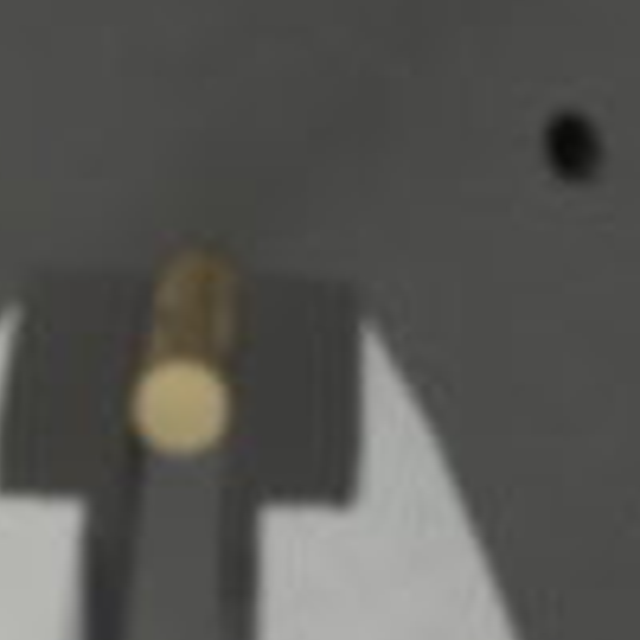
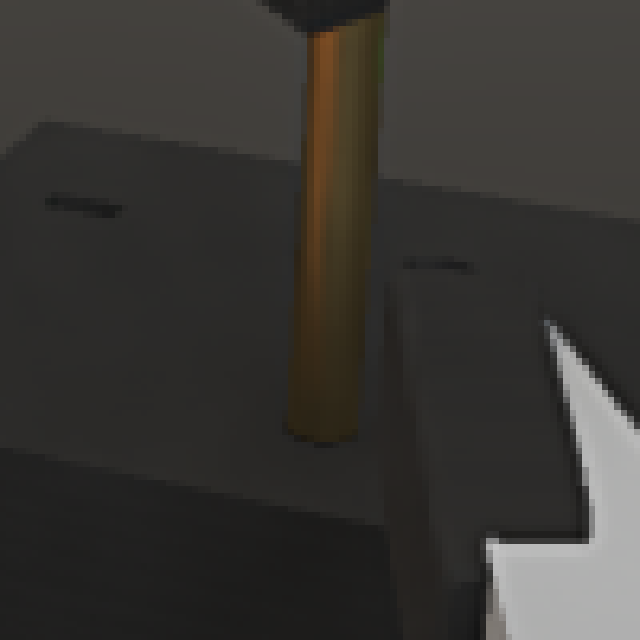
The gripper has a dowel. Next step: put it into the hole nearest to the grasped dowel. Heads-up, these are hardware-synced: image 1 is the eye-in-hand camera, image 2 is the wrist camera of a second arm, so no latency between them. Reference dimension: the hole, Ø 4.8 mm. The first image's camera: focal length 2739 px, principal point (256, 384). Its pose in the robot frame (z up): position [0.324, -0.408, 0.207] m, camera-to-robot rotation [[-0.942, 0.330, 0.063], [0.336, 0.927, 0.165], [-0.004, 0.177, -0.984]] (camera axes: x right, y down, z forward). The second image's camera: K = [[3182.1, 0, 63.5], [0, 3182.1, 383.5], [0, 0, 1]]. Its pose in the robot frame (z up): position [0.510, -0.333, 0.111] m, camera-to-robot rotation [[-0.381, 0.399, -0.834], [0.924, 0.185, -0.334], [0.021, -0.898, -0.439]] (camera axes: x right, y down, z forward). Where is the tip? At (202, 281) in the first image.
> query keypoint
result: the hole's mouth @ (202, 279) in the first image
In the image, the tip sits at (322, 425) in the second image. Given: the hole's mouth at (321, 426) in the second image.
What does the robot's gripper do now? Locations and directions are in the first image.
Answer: It's lined up and straight, so push it straight in.
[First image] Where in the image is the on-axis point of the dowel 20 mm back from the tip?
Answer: (194, 326)
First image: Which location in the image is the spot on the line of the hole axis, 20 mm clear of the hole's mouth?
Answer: (195, 325)
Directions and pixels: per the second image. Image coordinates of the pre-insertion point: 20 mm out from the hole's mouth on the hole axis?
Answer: (340, 131)
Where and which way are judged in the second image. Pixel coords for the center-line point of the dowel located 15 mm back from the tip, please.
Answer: (336, 205)
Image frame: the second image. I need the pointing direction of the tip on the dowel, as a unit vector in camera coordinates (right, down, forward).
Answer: [-0.02, 0.90, 0.44]
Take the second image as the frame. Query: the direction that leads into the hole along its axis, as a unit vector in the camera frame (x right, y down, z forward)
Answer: [-0.02, 0.90, 0.44]
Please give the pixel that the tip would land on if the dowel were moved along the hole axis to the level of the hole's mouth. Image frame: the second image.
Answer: (322, 427)
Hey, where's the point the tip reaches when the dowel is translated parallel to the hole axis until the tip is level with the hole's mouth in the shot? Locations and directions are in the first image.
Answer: (202, 280)
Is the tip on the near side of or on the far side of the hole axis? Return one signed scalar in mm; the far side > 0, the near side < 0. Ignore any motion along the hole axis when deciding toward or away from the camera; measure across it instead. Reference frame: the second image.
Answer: -0.1
